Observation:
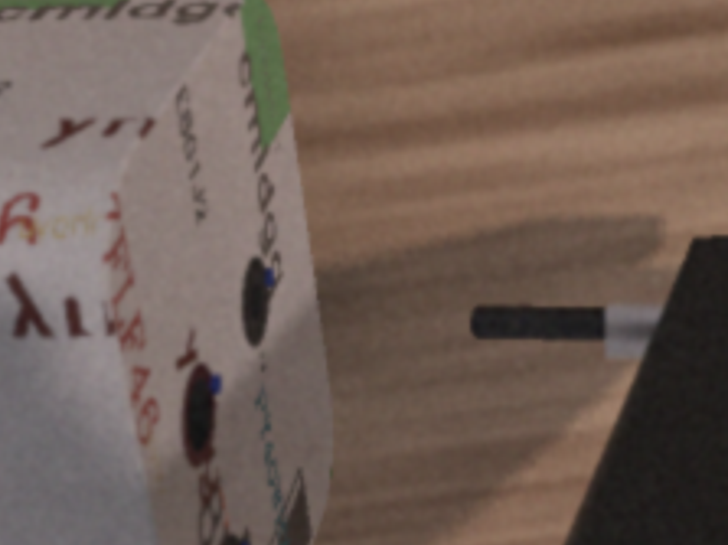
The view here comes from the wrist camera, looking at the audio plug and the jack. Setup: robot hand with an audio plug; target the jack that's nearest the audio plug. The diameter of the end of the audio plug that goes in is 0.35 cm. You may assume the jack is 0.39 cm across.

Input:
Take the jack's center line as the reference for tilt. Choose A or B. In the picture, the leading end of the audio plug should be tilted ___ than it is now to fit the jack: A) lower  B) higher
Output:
A

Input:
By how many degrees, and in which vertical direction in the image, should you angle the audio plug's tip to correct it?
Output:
2° down

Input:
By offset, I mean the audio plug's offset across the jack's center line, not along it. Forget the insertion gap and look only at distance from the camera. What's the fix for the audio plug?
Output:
Move it toward the camera.

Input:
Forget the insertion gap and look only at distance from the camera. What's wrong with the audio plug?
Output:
Too far from the camera.

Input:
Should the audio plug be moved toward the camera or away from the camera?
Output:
toward the camera

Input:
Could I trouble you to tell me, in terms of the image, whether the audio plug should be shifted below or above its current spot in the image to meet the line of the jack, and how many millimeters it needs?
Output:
Above, 3 mm

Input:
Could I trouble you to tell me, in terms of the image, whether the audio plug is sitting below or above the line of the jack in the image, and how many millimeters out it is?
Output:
Below, 3 mm

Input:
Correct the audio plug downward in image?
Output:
No
